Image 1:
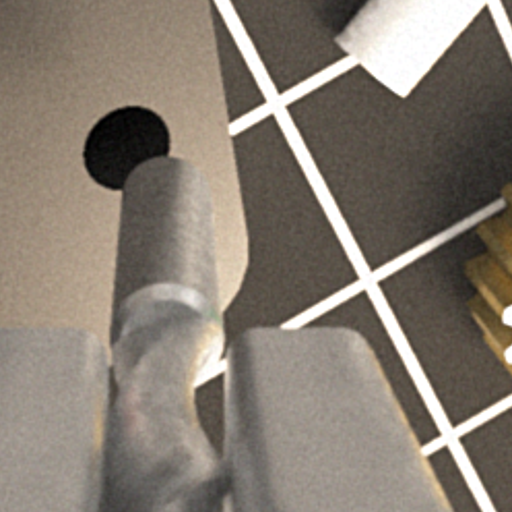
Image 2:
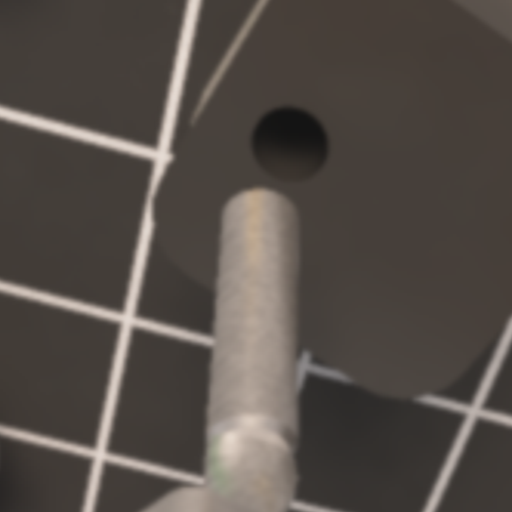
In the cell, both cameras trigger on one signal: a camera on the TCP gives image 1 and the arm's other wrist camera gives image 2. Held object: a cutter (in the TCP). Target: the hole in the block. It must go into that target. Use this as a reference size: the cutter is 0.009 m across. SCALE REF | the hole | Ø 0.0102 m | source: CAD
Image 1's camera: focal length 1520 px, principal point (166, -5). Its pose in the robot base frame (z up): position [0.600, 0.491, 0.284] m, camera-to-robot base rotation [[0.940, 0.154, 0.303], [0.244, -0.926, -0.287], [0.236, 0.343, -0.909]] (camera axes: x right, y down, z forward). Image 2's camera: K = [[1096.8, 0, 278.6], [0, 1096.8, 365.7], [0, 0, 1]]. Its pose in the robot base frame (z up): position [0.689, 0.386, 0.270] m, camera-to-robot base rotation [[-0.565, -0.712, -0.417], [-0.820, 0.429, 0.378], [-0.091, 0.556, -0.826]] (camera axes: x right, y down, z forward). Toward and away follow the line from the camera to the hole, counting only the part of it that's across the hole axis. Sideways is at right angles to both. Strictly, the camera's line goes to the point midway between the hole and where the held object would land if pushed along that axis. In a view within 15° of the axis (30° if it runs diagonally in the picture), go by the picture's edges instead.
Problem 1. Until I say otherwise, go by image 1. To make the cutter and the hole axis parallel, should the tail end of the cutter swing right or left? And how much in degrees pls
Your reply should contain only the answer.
Right, 12 degrees

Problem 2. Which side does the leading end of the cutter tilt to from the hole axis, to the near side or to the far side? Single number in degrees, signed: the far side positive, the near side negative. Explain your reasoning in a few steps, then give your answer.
Leading end at (166, 197)
50 mm back along its center line: (166, 442)
If it were straight, that would be at (405, 506)
The difference has a component of 165.3 px to the near side
At about 10.99 px/mm, that's 165.3 / 10.99 = 15.0 mm
Its tail end leans asin(15.0 / 50) = 17° that way, so its leading end points to the far side
Answer: 17

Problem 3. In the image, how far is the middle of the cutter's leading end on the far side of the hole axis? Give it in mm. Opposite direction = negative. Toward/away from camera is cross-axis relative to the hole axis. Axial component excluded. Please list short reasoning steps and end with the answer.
Image 1: leading end at (166, 197), hole at (127, 148)
Image 2: leading end at (260, 214), hole at (289, 145)
Let g be the gap along the axis, d the offset away from image 1's camera, and s the offset to the right in image 1
s ≈ 0.2 mm
In image 1 it looks 6.2 mm out along the axis: 0.51 g + 0.86 d = 6.2
In image 2 it looks 8.7 mm out along the axis: 0.37 g - 0.89 d + 0.28 s = 8.7
Solving: g = 16.8 mm, d = -2.7 mm
Answer: -2.7
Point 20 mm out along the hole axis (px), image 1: (190, 231)
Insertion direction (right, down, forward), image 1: [-0.34, -0.32, 0.89]
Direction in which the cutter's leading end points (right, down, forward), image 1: [0.00, -0.20, 0.98]
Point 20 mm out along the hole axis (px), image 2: (259, 203)
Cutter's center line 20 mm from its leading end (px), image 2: (255, 341)
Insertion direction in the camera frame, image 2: [0.18, -0.50, 0.85]
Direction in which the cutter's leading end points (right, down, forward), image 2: [0.02, -0.76, 0.65]
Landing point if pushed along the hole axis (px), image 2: (285, 164)
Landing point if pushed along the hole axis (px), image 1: (115, 130)

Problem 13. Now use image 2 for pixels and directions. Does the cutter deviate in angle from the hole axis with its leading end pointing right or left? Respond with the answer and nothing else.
Left

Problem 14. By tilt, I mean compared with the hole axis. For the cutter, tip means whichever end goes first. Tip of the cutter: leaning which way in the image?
Left
